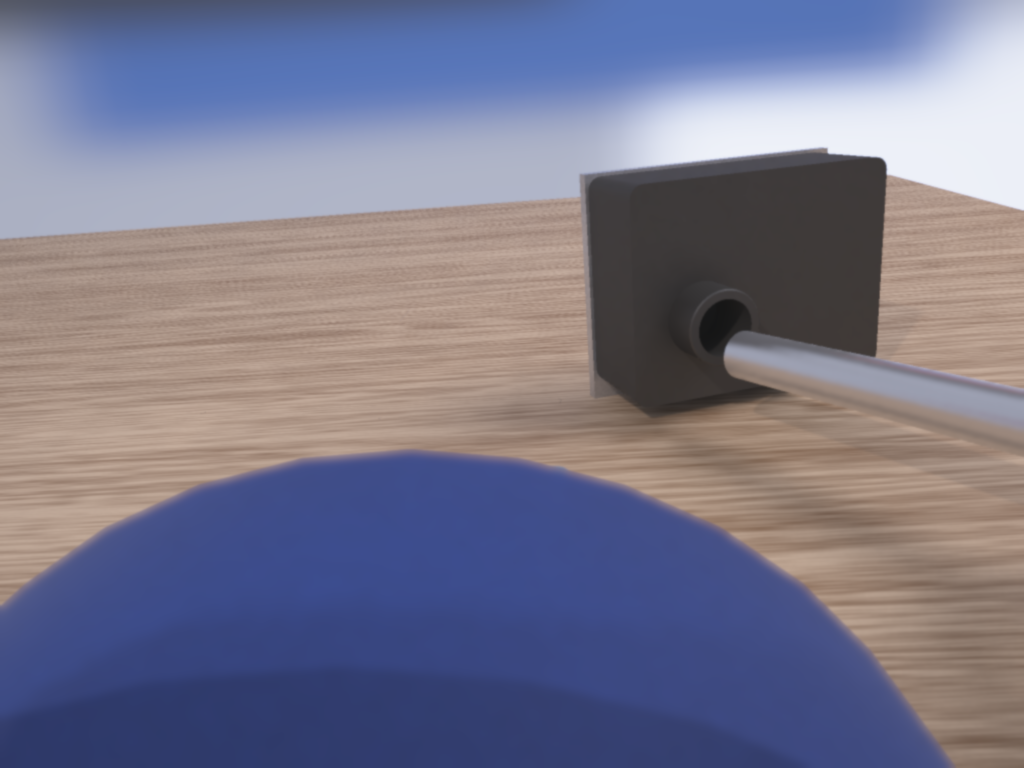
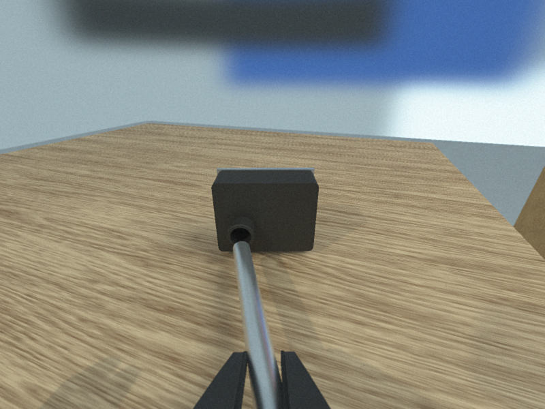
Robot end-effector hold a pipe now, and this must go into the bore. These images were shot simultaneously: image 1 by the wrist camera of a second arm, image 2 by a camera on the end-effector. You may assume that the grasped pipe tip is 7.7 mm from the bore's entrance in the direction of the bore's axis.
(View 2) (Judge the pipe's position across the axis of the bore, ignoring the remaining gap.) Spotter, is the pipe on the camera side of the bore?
No
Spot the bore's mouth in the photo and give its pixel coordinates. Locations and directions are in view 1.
(725, 328)
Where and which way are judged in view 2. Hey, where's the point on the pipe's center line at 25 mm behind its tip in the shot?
(244, 267)
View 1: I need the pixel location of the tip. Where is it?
(742, 354)
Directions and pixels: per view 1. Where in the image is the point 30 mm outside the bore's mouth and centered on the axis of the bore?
(785, 354)
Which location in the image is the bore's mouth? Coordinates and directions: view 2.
(240, 236)
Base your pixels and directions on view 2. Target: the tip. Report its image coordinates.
(241, 248)
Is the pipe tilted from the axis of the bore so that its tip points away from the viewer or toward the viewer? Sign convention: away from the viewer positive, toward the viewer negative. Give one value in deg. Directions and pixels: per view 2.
5
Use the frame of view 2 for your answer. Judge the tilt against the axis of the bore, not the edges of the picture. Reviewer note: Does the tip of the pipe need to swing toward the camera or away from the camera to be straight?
The tip needs to swing 5° toward the camera.
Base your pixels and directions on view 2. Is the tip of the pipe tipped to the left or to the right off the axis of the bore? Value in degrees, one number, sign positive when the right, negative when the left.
-11
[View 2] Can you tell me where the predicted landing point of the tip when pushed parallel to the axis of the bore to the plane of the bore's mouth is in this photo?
(242, 242)
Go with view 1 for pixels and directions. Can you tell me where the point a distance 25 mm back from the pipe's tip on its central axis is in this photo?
(809, 370)
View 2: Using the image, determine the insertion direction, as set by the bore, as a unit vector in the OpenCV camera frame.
[-0.01, -0.46, 0.89]
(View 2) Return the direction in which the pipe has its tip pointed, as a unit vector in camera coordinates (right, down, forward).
[-0.21, -0.40, 0.89]
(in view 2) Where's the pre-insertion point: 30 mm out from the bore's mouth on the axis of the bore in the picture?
(236, 260)
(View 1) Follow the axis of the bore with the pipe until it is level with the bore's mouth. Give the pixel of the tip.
(728, 347)
